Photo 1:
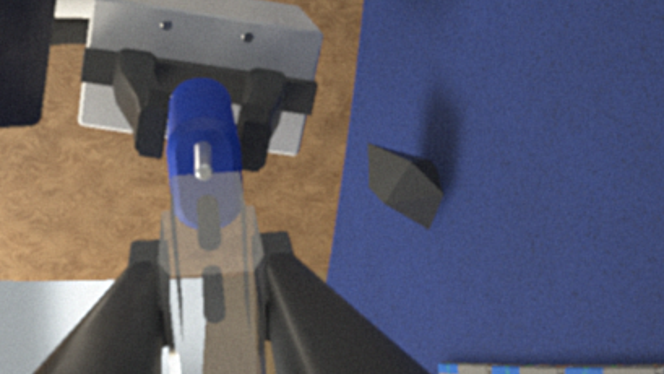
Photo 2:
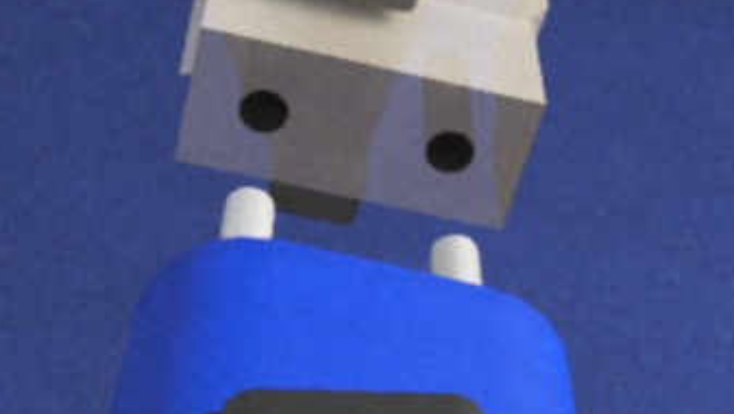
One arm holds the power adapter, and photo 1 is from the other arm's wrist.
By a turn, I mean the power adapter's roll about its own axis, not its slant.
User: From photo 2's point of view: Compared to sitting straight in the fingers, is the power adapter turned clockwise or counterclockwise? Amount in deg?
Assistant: clockwise, 14 deg
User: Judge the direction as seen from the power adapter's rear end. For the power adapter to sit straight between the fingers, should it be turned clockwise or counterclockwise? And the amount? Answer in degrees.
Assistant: counterclockwise, 14 deg
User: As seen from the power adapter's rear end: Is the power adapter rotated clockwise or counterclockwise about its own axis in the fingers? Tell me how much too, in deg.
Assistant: clockwise, 14 deg
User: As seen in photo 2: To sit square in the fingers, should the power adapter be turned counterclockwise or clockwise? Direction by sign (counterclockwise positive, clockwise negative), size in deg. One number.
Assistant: 14
